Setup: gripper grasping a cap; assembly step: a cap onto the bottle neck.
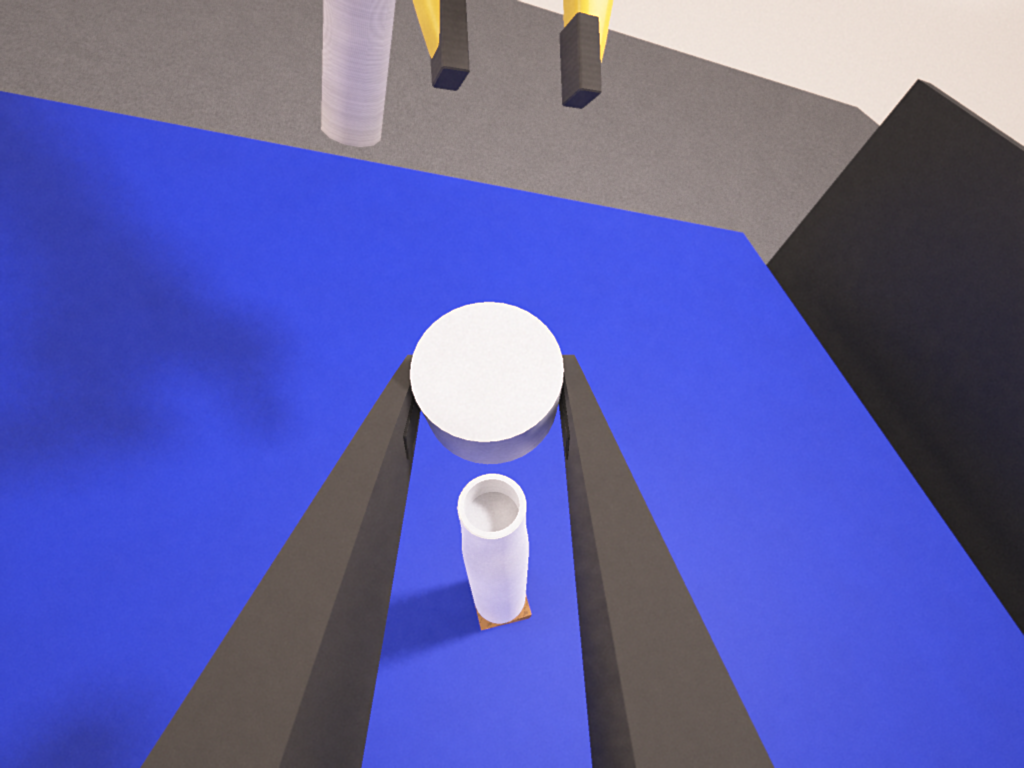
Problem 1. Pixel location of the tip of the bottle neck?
[491, 504]
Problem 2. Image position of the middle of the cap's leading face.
[491, 399]
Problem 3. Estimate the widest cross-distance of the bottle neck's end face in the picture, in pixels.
66
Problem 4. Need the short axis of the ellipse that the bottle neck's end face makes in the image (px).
62
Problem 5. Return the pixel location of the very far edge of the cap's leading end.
[486, 341]
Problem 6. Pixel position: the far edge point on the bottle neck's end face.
[489, 474]
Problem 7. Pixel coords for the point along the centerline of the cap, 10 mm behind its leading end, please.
[488, 381]
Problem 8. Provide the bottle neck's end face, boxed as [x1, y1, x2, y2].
[459, 474, 524, 536]
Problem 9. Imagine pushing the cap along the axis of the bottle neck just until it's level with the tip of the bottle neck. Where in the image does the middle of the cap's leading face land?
[499, 522]
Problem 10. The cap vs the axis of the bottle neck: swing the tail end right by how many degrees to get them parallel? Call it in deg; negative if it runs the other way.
1.9
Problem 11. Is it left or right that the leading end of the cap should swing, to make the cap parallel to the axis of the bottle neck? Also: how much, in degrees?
1.9 degrees left
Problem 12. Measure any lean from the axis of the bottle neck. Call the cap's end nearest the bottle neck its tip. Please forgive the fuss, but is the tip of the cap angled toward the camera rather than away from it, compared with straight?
No
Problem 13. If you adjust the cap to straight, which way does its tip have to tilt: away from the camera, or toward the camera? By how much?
Toward the camera, 12.2 degrees
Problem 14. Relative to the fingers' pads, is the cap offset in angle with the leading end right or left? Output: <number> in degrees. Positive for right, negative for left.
1.0
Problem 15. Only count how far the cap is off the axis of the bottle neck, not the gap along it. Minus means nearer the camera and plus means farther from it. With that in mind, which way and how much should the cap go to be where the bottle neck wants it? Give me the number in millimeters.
+7 mm
